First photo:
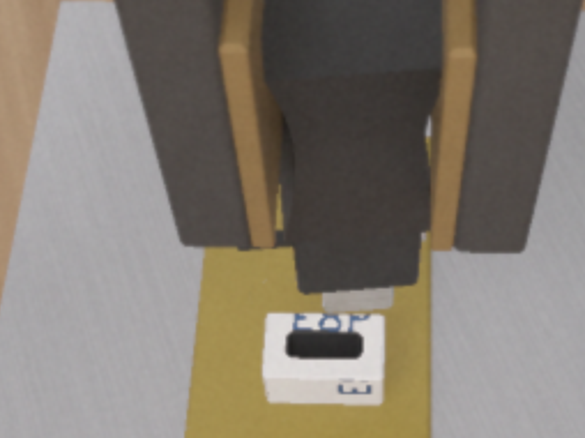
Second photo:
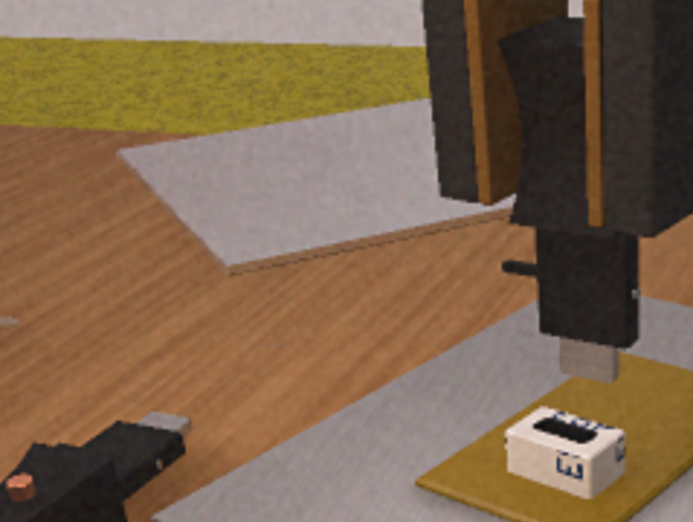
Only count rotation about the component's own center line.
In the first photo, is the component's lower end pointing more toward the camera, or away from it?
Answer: Away
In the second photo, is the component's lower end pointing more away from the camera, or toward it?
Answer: Away
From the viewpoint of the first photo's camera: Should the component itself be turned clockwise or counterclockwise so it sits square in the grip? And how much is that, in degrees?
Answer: Clockwise, 7°
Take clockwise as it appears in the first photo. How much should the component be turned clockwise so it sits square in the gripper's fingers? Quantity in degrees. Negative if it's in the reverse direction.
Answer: 7
